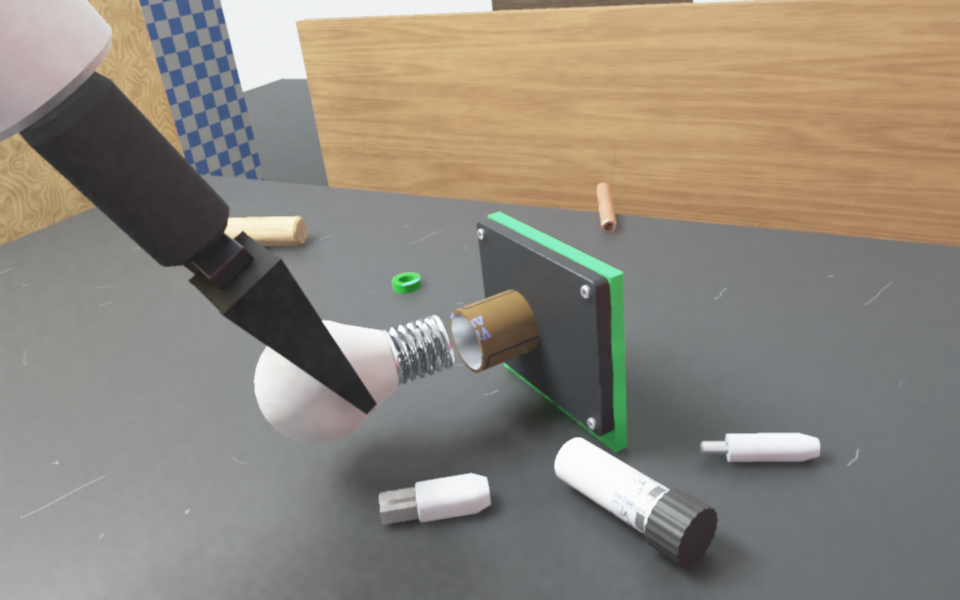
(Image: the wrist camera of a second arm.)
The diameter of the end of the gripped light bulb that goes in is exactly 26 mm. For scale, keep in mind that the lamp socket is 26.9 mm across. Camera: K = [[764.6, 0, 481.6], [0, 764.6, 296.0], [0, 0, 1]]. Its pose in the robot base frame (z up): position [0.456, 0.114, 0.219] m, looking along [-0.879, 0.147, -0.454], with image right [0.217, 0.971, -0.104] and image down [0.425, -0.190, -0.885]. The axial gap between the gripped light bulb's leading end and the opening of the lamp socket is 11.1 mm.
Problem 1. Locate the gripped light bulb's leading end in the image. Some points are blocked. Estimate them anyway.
(443, 341)

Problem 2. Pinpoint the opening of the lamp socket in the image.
(466, 341)

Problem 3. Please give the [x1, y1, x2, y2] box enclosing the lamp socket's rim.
[451, 313, 481, 369]

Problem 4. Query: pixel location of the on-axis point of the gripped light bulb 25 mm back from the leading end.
(390, 358)

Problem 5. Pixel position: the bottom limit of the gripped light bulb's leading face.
(451, 366)

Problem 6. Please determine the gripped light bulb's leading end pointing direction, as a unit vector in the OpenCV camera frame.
[0.91, -0.28, 0.31]

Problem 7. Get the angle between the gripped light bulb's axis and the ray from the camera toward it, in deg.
76

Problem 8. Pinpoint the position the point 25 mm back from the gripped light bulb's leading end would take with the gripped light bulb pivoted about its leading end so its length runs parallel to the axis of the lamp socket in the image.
(392, 361)

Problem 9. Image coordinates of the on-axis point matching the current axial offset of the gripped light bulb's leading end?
(444, 349)

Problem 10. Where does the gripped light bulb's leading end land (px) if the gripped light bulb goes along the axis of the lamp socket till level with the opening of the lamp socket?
(465, 333)

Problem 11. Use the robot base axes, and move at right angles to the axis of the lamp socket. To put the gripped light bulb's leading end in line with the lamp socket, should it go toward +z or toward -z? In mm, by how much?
4.4 mm -z

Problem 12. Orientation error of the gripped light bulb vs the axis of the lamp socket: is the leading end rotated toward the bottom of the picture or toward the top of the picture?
Down

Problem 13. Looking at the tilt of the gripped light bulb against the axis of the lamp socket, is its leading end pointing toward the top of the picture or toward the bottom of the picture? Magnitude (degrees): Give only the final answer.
3 degrees down

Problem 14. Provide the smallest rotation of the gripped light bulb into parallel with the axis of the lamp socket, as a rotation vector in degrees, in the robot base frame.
[-1, 0, 7]

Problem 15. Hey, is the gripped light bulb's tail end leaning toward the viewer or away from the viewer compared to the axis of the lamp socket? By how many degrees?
6 degrees away

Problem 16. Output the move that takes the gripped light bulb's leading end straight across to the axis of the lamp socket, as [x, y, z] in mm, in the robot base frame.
[0.0, 0.0, -4.4]

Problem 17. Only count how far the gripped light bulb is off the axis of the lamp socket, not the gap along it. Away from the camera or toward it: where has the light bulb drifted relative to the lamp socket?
Toward it

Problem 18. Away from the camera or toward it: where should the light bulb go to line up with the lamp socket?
Away from it

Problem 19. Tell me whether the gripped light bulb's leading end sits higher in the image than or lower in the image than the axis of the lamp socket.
Higher

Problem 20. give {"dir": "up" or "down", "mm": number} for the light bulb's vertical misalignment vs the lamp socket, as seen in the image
{"dir": "up", "mm": 3.7}

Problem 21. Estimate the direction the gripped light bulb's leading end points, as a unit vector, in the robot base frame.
[-0.19, 0.98, 0.01]

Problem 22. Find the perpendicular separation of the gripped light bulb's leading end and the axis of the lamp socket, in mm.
4.4
